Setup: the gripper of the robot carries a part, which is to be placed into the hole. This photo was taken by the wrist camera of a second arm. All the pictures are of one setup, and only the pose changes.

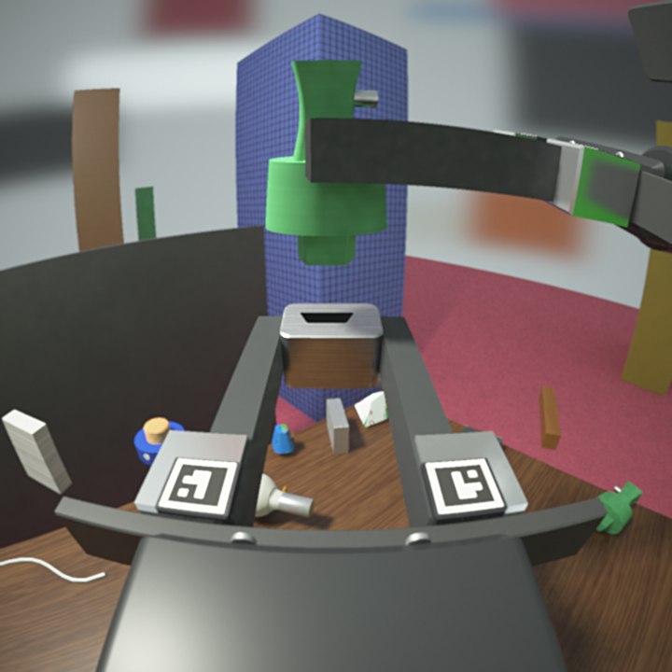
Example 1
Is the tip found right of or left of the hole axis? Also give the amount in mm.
0.0 mm
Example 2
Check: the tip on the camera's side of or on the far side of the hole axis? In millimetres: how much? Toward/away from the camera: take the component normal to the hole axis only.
0.0 mm

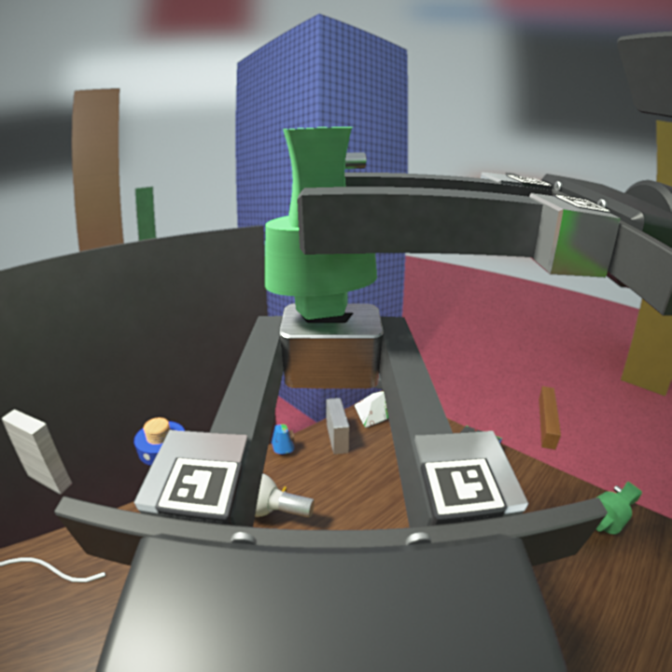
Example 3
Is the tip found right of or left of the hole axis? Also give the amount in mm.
Left, 1.3 mm
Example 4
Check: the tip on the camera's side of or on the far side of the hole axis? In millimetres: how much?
Far side, 1.4 mm

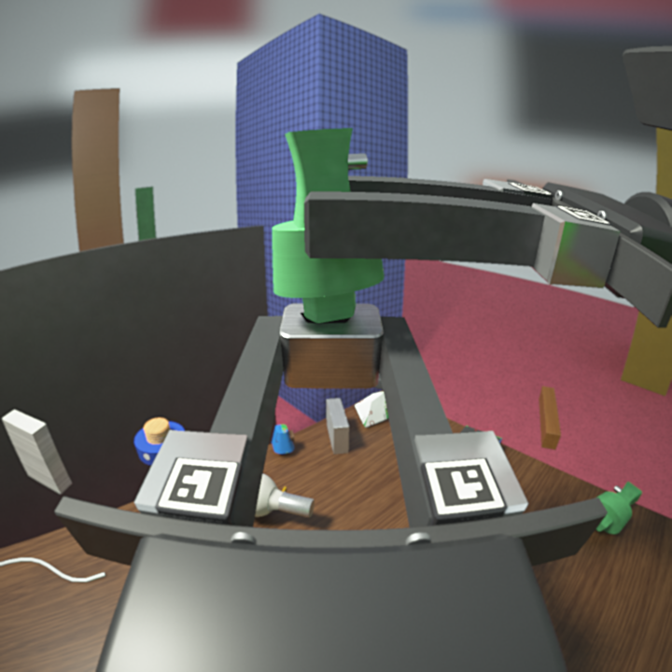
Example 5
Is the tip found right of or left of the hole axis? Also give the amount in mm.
Right, 2.5 mm
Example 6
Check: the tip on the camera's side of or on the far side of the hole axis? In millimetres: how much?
Camera's side, 0.4 mm

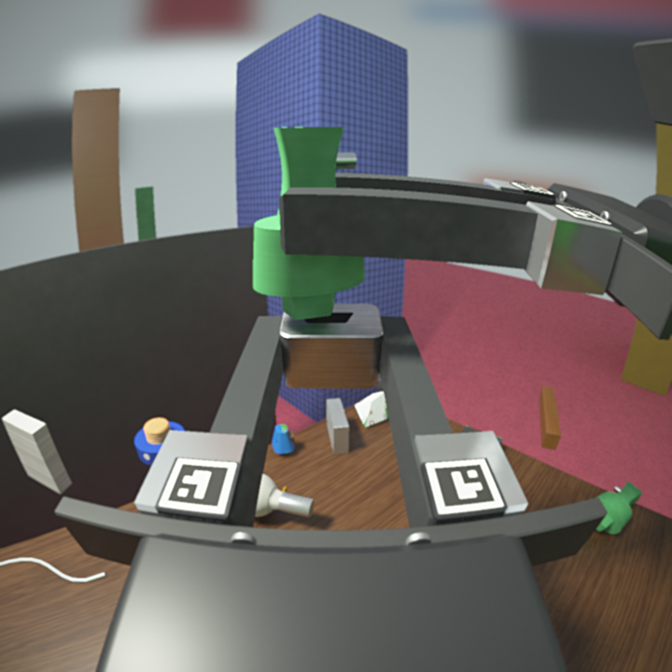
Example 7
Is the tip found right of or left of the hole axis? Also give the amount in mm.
Left, 6.7 mm
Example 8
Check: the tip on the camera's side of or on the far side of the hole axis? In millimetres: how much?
Far side, 0.6 mm

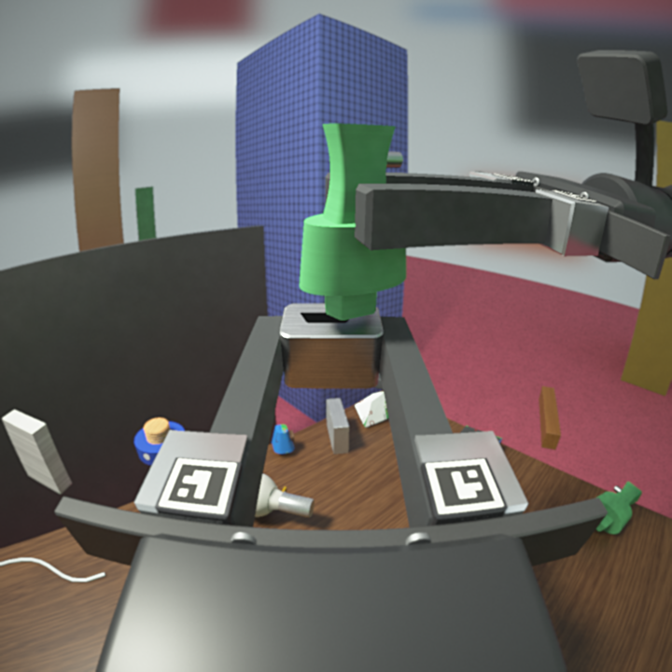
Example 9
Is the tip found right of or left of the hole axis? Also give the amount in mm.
Right, 11.4 mm
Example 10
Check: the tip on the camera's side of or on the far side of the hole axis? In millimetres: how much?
Camera's side, 0.8 mm

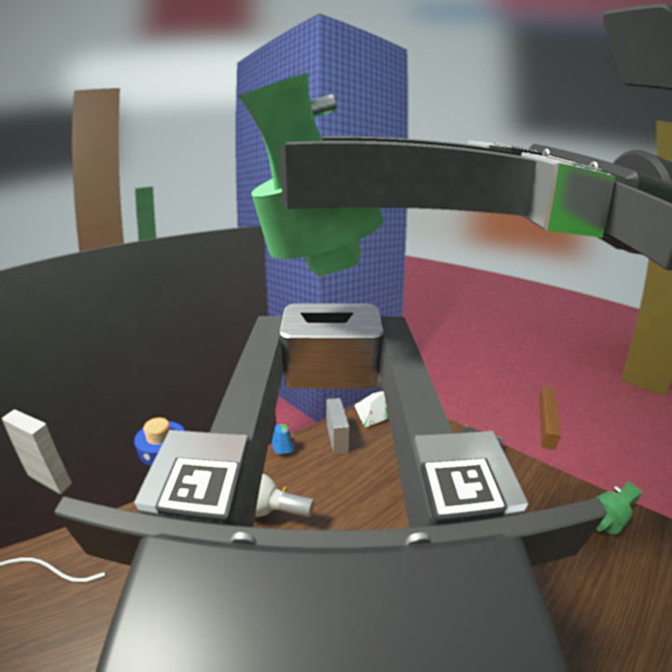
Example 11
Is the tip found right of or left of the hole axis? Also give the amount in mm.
Right, 3.9 mm
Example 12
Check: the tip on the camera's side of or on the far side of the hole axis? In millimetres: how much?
Far side, 3.6 mm

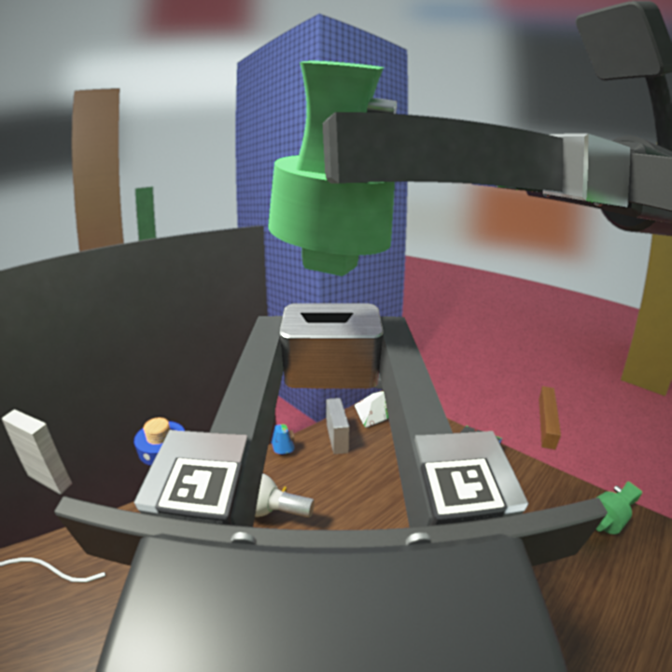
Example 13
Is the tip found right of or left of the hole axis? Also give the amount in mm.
Left, 0.1 mm
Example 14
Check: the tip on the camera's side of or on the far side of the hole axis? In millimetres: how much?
Camera's side, 2.3 mm
